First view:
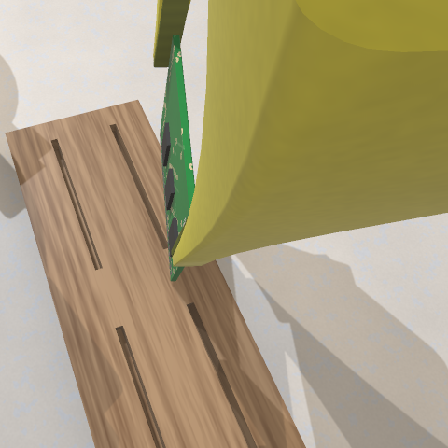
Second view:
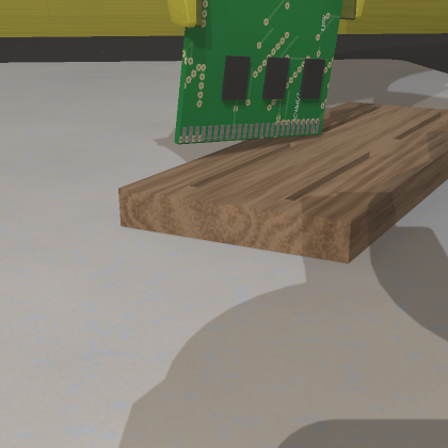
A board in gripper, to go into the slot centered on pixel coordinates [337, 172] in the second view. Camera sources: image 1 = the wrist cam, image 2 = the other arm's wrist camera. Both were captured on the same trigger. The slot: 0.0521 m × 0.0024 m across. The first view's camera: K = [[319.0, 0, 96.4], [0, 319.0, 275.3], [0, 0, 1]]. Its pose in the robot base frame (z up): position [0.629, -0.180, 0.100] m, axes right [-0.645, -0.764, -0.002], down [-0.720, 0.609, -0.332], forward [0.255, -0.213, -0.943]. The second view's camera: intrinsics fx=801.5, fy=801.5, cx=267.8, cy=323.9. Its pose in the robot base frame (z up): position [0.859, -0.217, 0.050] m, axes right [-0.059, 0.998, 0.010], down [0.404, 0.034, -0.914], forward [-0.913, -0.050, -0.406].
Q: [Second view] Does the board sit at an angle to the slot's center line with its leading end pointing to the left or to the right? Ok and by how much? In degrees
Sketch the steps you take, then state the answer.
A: Leading end at (253, 138)
30 mm back along its center line: (270, 11)
If it were straight, that would be at (254, 10)
The difference has a component of 16.7 px to the right
At about 4.24 px/mm, that's 16.7 / 4.24 = 3.9 mm
Its upper end leans asin(3.9 / 30) = 7° that way, so its leading end points to the left
Answer: 7 degrees left
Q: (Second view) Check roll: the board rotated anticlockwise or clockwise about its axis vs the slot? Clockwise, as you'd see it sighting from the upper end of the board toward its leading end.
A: Clockwise
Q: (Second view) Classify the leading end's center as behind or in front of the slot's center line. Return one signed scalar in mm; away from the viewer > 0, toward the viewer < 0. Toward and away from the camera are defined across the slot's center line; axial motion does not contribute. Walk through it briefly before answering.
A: The second view: leading end at (253, 138), slot at (337, 172)
The first view: leading end at (167, 203), slot at (74, 199)
Let g be the gap along the axis, d the offset away from the second view's camera, and s the offset to the right in the second view
s ≈ -20.0 mm
In the second view it looks 7.8 mm out along the axis: 0.97 g + 0.23 d + 0.01 s = 7.8
In the first view it looks -4.4 mm out along the axis: 0.55 g - 0.69 d - 0.47 s = -4.4
Solving: g = 2.9 mm, d = 22.3 mm
Answer: 22.3
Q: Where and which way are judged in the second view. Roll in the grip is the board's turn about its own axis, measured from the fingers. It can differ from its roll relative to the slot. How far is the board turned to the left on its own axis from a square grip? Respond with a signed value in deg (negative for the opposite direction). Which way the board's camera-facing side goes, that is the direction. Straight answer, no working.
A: 0
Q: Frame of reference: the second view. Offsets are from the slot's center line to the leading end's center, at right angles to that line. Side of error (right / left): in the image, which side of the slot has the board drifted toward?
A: Left
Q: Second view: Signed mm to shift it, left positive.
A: -20.0 mm
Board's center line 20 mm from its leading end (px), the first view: (175, 167)
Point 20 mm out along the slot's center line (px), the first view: (69, 158)
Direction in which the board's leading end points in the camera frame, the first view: [0.10, 0.25, 0.96]
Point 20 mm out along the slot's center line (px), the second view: (341, 81)
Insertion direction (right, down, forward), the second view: [-0.01, 0.91, 0.41]
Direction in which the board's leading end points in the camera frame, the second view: [-0.14, 0.90, 0.41]
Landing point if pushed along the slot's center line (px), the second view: (253, 150)
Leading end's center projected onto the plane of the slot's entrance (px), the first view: (165, 208)
